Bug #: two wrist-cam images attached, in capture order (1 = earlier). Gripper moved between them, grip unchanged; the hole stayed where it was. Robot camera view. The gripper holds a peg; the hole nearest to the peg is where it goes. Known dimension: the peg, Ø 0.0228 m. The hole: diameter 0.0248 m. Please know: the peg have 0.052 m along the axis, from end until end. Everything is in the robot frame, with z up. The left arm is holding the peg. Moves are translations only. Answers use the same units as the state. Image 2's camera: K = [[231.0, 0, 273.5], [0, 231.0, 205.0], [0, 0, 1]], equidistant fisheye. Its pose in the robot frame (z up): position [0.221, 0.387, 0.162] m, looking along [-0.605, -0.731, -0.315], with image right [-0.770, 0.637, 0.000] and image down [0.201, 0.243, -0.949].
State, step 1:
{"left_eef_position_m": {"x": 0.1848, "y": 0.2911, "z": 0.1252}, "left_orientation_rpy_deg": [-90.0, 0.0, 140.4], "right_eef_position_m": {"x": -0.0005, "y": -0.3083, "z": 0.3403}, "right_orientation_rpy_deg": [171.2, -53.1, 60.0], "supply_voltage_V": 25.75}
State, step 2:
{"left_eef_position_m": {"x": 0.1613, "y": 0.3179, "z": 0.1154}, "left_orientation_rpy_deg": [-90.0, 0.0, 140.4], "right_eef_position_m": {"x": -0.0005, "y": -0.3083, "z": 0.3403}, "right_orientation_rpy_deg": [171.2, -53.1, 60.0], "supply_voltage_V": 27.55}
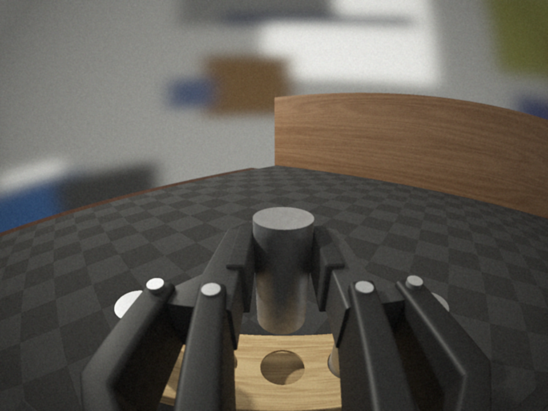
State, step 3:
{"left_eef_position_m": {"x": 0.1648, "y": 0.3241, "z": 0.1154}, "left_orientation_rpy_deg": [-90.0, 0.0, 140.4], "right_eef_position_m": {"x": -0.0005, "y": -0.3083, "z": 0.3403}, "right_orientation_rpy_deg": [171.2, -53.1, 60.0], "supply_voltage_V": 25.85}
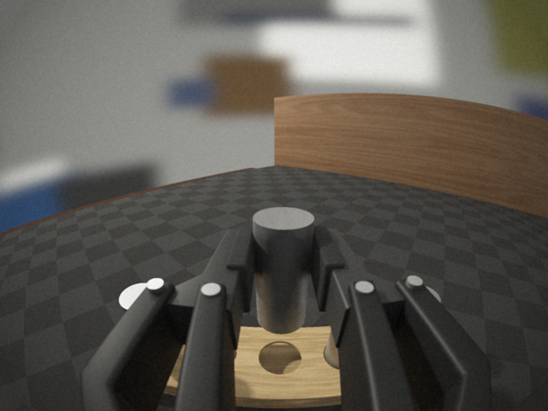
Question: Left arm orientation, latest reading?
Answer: [-90.0, 0.0, 140.4]
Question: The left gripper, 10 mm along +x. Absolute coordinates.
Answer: {"x": 0.1748, "y": 0.3241, "z": 0.1154}
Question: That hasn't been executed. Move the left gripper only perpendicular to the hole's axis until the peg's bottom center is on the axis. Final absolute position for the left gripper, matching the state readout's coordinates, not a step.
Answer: {"x": 0.1653, "y": 0.3248, "z": 0.1154}
